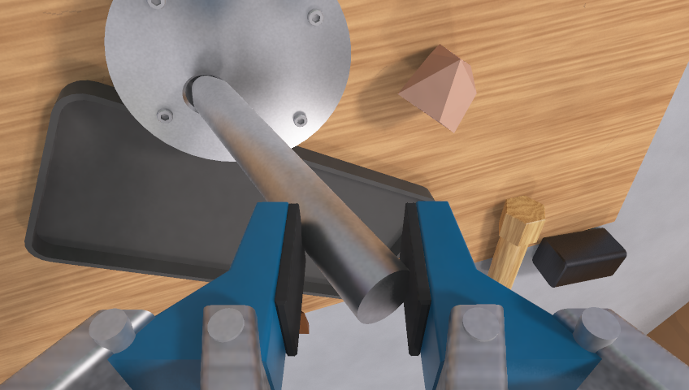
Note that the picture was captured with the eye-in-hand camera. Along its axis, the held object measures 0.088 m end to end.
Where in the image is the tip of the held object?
(205, 88)
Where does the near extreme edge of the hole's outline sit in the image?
(206, 76)
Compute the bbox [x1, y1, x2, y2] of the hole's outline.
[185, 76, 227, 112]
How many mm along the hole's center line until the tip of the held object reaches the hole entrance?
2.6 mm
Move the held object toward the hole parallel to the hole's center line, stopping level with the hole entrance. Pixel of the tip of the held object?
(205, 84)
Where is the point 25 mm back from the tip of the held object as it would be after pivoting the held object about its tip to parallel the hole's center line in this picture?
(207, 136)
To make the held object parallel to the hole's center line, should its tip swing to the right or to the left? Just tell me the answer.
Right
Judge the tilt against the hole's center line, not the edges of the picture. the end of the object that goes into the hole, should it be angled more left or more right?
right
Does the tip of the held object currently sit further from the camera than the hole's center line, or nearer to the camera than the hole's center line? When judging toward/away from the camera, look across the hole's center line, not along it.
Nearer
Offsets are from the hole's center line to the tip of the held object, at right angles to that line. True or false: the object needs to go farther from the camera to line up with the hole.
True
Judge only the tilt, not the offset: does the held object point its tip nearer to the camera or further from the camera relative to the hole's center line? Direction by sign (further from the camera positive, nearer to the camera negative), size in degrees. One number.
5
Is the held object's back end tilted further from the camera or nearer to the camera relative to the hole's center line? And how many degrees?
Nearer, 5°
